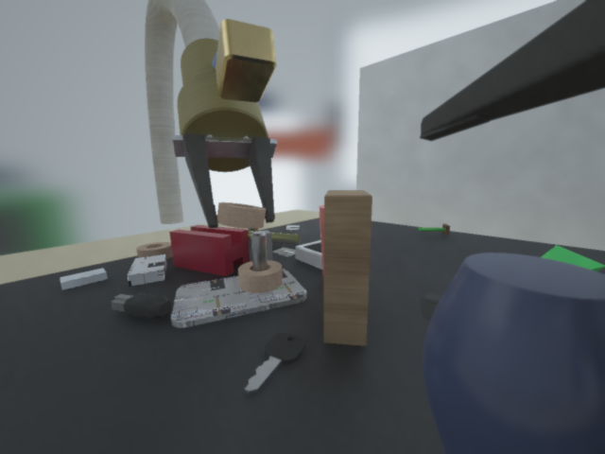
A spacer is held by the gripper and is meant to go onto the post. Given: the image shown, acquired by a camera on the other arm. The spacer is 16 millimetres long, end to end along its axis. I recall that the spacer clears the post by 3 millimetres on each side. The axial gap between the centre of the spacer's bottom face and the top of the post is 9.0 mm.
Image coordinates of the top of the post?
(258, 232)
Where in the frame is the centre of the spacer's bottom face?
(240, 223)
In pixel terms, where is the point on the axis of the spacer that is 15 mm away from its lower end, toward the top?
(242, 206)
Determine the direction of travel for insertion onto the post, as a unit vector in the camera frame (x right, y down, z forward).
[0.02, 0.98, 0.21]
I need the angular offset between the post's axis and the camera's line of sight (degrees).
77 degrees
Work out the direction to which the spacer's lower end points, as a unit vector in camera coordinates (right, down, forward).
[-0.15, 0.98, 0.15]
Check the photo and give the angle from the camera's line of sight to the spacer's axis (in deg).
80 degrees
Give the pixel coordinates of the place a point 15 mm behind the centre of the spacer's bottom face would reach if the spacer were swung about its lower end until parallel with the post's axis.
(239, 206)
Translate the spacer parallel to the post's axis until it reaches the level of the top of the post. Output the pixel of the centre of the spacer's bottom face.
(241, 234)
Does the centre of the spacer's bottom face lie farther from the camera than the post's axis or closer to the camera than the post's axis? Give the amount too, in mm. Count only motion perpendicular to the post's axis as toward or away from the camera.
Unclear from this view: somewhere between 8 mm closer and 9 mm farther. A closer look or another angle would help.
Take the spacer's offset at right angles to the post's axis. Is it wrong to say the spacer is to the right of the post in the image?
Yes
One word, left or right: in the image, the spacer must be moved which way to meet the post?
right
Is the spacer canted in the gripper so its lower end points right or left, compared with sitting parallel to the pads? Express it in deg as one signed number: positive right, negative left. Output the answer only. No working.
-10
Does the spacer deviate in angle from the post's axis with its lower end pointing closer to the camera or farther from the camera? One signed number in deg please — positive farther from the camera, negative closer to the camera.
-1
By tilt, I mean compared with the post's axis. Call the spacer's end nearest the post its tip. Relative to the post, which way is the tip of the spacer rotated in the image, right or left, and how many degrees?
Left, 10 degrees
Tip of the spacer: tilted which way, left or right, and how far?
10° to the left
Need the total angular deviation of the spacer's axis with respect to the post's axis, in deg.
10 degrees
